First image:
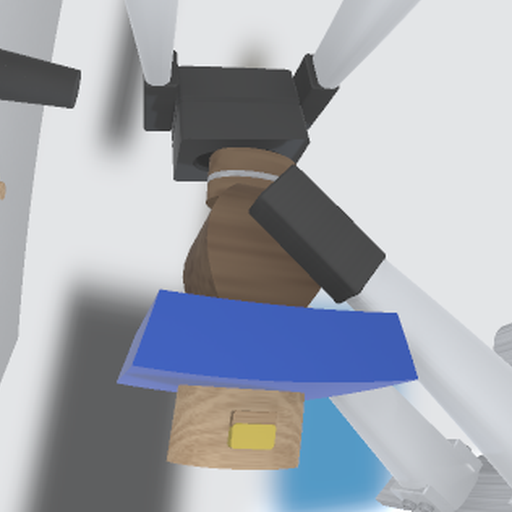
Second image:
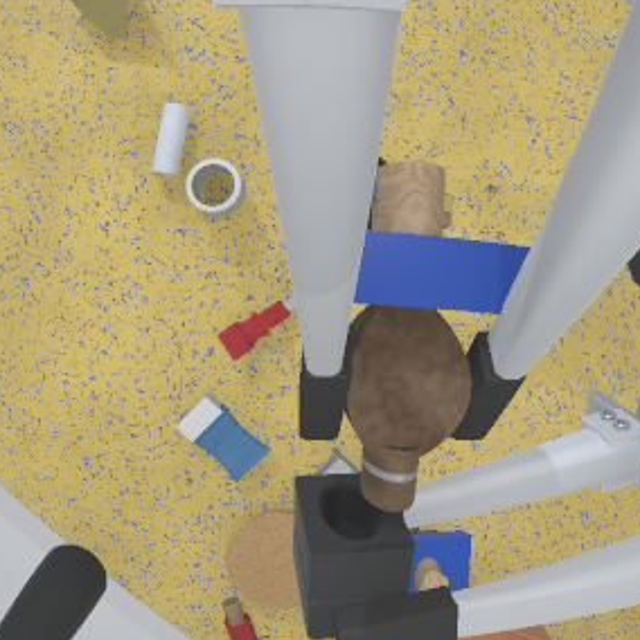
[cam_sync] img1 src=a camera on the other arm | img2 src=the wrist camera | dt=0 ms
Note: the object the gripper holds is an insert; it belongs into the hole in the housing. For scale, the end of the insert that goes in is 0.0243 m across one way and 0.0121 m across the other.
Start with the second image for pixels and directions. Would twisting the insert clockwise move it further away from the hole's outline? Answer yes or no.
Yes
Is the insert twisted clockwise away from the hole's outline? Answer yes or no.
Yes
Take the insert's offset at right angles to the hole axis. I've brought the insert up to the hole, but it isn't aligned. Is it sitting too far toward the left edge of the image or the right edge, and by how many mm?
The right edge, 8.3 mm
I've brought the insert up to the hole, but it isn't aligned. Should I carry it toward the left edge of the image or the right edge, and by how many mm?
The left edge, 8.3 mm
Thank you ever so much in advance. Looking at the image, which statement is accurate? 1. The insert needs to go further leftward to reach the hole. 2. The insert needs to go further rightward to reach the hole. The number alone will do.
1
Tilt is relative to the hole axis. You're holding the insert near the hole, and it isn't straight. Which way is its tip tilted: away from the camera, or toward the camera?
toward
